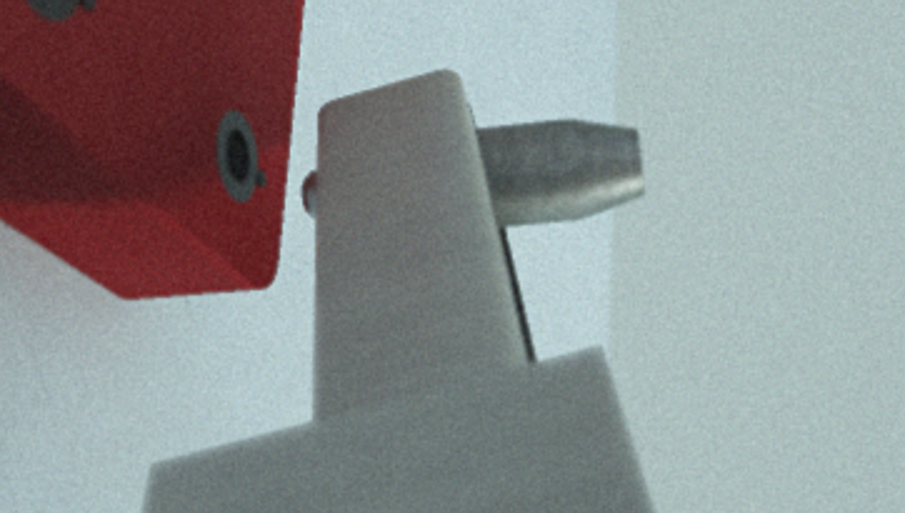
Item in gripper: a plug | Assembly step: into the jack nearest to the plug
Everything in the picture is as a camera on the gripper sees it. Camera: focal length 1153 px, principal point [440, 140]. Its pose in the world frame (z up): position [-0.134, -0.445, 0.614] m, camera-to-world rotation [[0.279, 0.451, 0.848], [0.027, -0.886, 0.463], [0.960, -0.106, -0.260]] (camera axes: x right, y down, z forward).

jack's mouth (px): [237, 156]
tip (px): [307, 196]
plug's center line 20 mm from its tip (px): [486, 178]
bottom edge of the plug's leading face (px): [308, 213]
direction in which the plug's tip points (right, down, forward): [-0.98, 0.11, 0.19]
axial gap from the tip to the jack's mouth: 6.0 mm
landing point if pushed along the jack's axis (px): [256, 201]
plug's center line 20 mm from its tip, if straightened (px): [484, 178]
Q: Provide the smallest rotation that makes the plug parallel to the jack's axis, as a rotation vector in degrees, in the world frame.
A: [2, -4, 0]
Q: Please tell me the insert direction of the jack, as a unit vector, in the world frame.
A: [0.00, 0.00, -1.00]
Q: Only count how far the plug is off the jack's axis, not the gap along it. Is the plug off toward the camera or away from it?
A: away
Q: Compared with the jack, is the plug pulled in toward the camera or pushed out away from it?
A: Pushed out
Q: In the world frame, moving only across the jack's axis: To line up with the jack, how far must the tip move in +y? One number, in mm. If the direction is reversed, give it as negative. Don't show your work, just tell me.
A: 2.8
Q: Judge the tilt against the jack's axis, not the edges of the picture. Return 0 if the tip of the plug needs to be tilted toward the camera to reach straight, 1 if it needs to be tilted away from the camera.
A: 1
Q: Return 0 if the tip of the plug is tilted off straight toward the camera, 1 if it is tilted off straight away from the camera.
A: 0
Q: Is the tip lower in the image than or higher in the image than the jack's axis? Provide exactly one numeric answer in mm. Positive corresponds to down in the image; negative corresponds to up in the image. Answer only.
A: 5.1
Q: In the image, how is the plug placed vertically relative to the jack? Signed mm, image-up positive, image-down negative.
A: -5.1 mm
